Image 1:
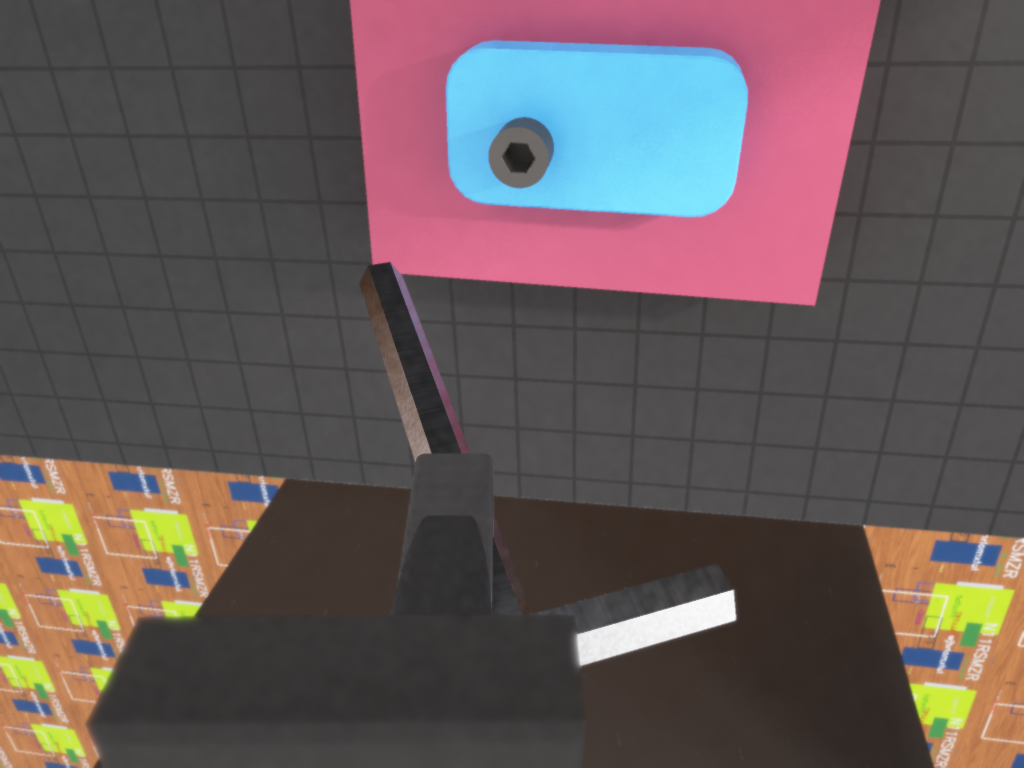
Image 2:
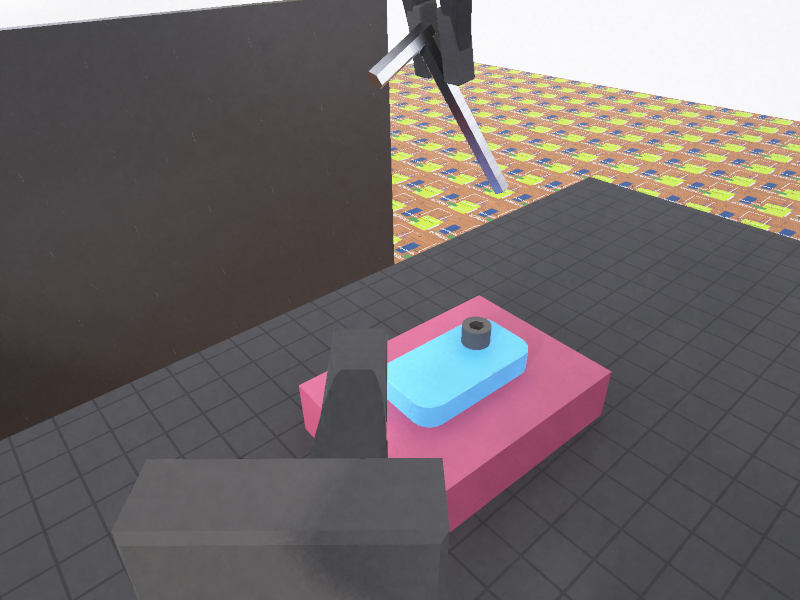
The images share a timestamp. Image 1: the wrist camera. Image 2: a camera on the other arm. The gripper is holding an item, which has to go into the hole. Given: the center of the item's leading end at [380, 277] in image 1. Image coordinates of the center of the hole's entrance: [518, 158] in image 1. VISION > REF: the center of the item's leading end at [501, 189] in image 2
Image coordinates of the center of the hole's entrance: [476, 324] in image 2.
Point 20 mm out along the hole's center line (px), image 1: [504, 182]
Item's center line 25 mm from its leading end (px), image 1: [410, 363]
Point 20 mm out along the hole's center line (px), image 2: [478, 292]
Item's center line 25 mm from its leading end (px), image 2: [479, 146]
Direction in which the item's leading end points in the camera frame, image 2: [0.50, 0.64, 0.59]
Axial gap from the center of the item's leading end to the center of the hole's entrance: 70.7 mm
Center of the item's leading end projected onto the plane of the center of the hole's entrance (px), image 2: [490, 312]
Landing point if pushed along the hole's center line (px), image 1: [464, 168]
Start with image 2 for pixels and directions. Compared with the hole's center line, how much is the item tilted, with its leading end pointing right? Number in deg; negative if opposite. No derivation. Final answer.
27
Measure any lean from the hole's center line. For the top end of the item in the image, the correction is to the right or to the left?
right
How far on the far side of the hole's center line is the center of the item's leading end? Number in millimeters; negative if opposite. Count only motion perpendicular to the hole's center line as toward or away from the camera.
12.8
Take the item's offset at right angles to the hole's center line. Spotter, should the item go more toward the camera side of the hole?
Yes
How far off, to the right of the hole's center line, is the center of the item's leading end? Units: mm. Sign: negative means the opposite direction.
6.8
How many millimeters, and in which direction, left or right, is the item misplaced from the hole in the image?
6.8 mm, right
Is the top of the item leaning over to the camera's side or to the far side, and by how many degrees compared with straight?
To the camera's side, 14 degrees.
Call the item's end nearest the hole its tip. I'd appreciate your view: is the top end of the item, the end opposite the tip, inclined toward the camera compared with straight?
Yes
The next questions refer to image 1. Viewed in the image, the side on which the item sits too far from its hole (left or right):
Left
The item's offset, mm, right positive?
-14.1 mm
